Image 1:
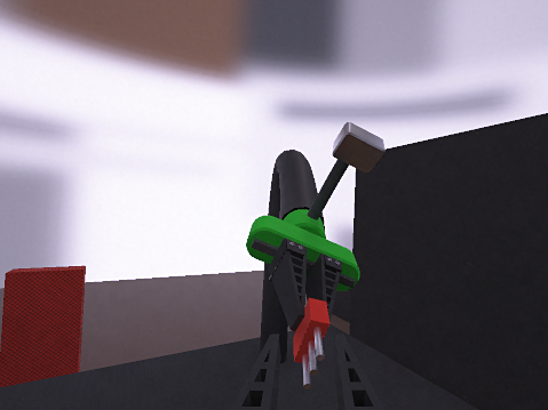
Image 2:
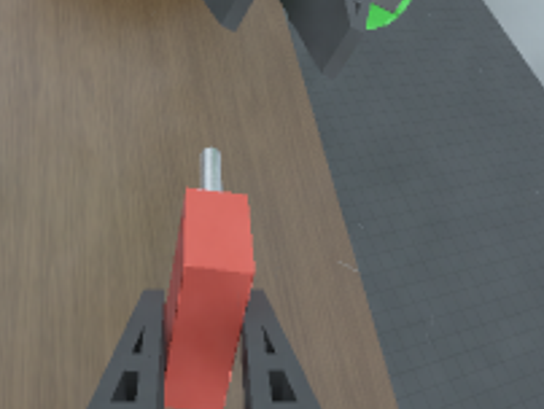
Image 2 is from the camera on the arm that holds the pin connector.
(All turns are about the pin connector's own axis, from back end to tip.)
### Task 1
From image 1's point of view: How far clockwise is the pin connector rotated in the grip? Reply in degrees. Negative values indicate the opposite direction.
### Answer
-9
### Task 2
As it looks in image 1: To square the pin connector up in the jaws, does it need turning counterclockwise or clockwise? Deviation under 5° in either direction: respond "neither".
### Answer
clockwise
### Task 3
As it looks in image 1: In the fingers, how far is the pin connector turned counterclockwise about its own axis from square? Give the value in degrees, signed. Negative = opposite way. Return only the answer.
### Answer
9
